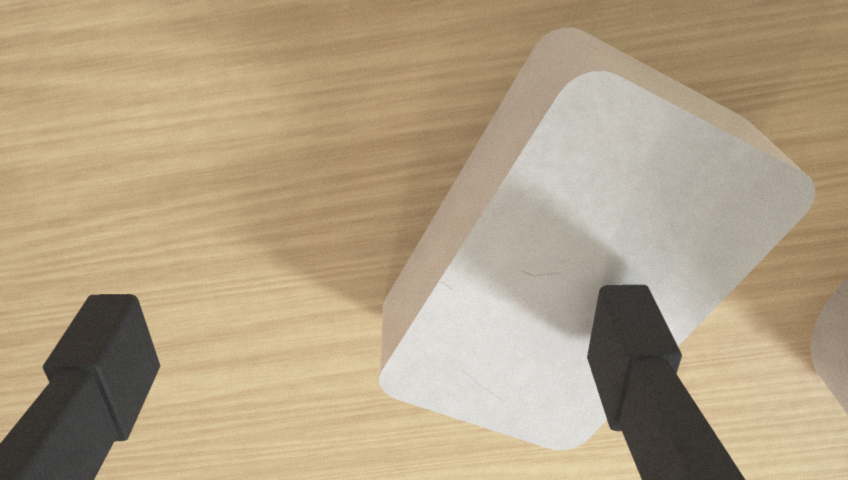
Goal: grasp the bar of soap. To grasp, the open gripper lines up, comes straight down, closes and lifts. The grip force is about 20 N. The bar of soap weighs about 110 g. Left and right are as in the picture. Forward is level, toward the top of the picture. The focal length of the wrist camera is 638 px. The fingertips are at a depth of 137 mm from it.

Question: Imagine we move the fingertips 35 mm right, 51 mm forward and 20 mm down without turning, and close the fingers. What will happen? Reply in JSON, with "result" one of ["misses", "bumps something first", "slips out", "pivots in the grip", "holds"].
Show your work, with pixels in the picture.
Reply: Open fingertips: [300, 68] and [780, 61]
Their height above the table: 10 mm
Way in: clear.
The fingers overlap it by 17 mm from their tips.
They meet a corner or a slope.
That's too steep for friction to hold.
Answer: {"result": "slips out"}

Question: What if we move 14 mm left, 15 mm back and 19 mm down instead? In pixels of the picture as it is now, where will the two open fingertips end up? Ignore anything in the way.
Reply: [132, 325] and [509, 318]

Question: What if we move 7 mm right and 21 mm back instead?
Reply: [203, 398] and [609, 390]

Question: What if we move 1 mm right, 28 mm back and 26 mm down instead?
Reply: [211, 343] and [559, 336]

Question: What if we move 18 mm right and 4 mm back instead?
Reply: [237, 345] and [670, 336]

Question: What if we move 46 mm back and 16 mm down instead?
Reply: [210, 416] and [553, 409]

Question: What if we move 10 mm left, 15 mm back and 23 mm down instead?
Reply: [155, 316] and [524, 309]
